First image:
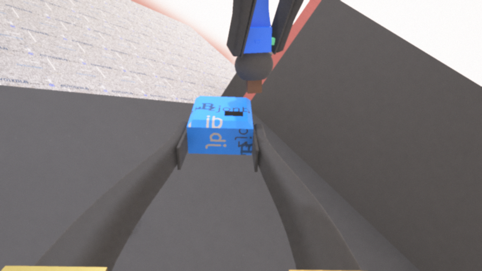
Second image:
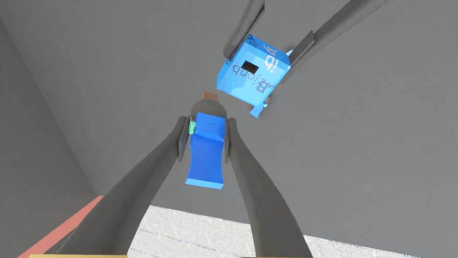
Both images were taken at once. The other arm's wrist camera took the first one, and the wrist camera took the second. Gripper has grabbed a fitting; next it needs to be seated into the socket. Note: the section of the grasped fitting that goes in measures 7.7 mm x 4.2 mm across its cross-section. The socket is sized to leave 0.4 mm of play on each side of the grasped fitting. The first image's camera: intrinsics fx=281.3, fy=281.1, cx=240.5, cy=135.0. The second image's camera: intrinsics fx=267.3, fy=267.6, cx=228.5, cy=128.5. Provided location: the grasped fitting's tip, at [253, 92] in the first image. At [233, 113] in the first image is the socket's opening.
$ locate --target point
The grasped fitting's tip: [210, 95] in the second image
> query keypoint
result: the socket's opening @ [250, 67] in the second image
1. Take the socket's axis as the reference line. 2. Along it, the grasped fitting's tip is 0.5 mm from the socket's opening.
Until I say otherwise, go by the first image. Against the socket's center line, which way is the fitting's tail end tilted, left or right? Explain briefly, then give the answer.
Tip at [253, 92]
30 mm back along its center line: [254, 33]
If it were straight, that would be at [258, 33]
The difference has a component of 3.9 px left
At about 2.05 px/mm, that's 3.9 / 2.05 = 1.9 mm
Its tail end leans asin(1.9 / 30) = 4° that way, so its tip points right
Answer: Left
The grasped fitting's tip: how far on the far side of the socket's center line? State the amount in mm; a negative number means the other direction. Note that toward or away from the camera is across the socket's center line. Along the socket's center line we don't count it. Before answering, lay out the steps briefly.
The first image: tip at [253, 92], socket at [233, 113]
The second image: tip at [210, 95], socket at [250, 67]
Let g be the gap along the axis, d the offset away from the first image's camera, and s the offset to the right in the first image
s ≈ 9.3 mm
In the first image it looks 11.8 mm out along the axis: 0.9 g + 0.44 d - 0.02 s = 11.8
In the second image it looks -24.2 mm across the axis (right is positive): -0.64 d - 0.76 s = -24.2
Solving: g = 0.2 mm, d = 26.8 mm
Answer: +26.8
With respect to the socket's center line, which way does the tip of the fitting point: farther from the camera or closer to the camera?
Closer
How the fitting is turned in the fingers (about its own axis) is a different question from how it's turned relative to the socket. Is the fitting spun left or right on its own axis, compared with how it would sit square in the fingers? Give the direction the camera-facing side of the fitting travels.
Left
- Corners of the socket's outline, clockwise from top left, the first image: [224, 110], [243, 111], [243, 116], [224, 115]
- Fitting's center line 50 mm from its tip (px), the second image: [205, 172]
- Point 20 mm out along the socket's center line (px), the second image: [252, 89]
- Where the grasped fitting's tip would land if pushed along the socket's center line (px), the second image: [210, 94]
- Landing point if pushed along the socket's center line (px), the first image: [253, 93]
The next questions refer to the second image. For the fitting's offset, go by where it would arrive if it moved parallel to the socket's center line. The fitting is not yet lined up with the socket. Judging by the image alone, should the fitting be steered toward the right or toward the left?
Toward the right
